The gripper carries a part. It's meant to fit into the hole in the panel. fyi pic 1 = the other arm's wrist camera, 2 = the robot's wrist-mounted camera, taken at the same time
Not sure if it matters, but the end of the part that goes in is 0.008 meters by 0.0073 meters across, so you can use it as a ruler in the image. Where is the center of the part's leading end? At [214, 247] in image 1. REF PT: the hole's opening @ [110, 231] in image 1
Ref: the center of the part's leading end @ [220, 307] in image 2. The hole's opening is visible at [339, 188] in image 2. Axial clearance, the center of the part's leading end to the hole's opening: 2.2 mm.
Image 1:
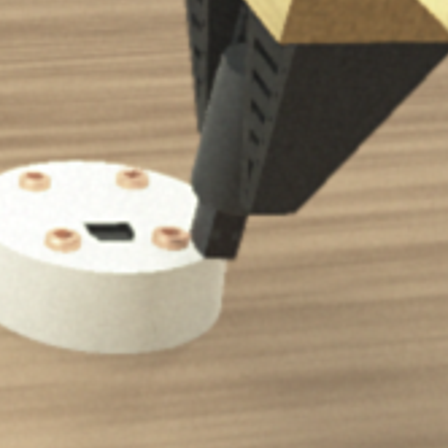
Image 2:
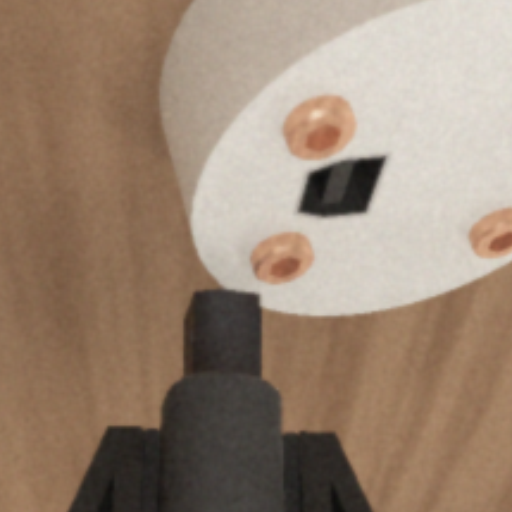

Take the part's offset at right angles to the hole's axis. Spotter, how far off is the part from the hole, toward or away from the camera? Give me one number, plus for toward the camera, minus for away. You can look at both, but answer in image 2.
-10.7 mm
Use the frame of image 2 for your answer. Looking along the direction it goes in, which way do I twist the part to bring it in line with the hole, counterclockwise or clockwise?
Twist it 6° counterclockwise.
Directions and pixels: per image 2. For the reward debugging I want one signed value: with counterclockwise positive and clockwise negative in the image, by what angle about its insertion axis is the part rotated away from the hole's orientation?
-6°
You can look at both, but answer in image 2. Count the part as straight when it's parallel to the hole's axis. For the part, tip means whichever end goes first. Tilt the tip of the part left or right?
Left
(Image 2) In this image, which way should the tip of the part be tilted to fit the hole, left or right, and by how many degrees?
Left, 13 degrees
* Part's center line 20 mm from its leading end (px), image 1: [240, 155]
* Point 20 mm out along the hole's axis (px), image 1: [119, 131]
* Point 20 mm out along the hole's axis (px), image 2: [395, 350]
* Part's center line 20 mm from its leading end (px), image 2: [220, 468]
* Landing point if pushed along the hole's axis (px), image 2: [216, 291]
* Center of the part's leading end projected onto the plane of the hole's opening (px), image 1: [213, 258]
